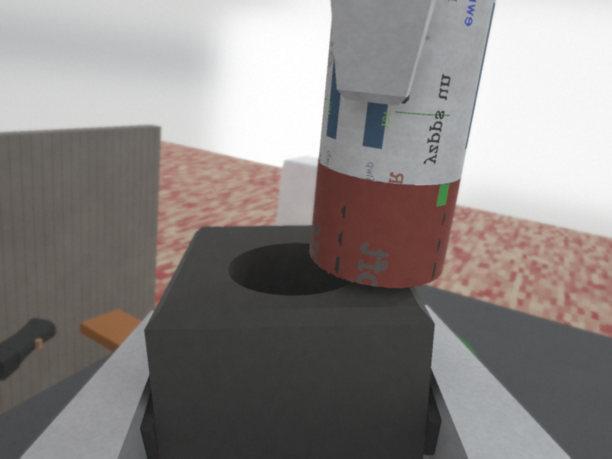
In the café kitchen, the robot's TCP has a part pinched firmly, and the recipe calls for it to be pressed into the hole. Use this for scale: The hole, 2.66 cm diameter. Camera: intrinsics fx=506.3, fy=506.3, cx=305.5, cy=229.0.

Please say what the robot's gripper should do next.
Tilt the part's tail end 5° to the left, pivoting on its tip. Move the part 16 mm to the left. Then guide it straight in.

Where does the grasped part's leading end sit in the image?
(375, 258)

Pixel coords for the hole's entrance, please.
(295, 266)

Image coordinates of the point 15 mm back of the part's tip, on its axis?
(385, 184)

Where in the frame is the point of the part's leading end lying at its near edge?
(380, 288)

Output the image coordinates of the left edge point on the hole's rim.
(229, 264)

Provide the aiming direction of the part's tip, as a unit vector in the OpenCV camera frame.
[-0.08, 0.93, 0.35]

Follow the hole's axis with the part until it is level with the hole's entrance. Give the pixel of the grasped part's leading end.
(374, 268)
